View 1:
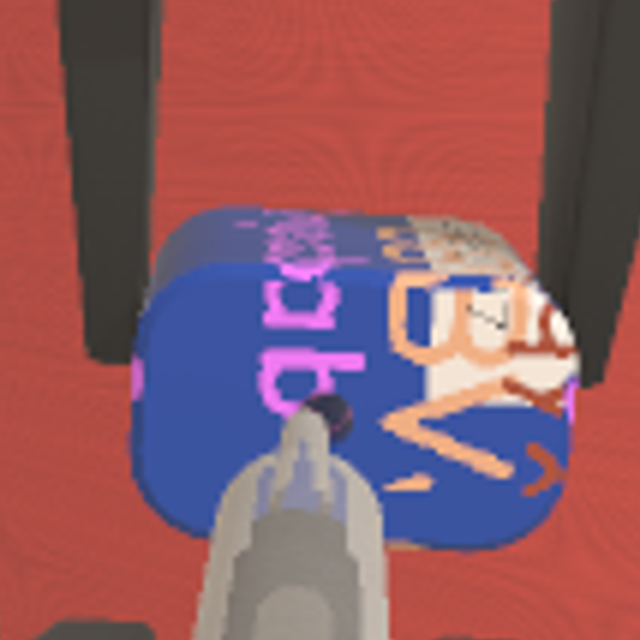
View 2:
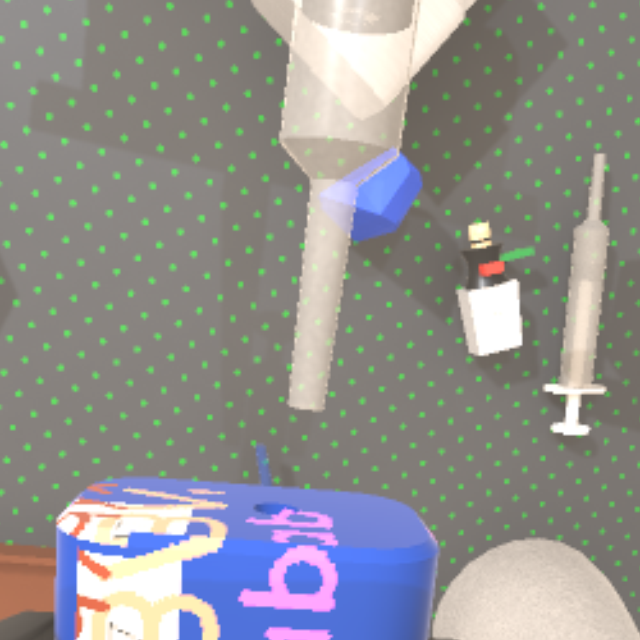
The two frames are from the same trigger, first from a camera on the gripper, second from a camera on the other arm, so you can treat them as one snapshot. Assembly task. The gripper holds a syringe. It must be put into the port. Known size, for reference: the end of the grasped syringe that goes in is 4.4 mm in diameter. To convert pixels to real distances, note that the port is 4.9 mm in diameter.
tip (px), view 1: (305,431)
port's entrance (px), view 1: (324,420)
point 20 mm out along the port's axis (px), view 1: (334,489)
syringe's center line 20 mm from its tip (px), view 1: (300,508)
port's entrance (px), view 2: (276,509)
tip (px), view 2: (305,407)
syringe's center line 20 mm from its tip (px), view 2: (332,198)
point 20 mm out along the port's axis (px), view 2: (291,314)
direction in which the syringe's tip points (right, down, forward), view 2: [-0.12, 0.97, 0.22]
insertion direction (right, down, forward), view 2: [-0.08, 0.97, 0.23]
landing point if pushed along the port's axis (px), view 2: (296,515)
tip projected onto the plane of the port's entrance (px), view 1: (301,396)
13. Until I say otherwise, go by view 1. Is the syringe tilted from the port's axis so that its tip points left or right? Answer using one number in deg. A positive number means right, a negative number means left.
3
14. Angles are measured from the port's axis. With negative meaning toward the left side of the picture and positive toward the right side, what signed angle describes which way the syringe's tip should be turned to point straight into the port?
-3°
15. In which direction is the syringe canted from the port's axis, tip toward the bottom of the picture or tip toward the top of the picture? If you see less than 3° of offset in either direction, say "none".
none
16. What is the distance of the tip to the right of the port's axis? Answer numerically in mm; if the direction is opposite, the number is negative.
-1.9
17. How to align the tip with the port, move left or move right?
right
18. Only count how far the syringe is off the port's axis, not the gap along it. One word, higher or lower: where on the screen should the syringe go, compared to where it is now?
lower
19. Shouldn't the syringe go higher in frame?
No
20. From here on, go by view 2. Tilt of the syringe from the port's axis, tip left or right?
left
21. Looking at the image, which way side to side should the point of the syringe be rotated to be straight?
Right
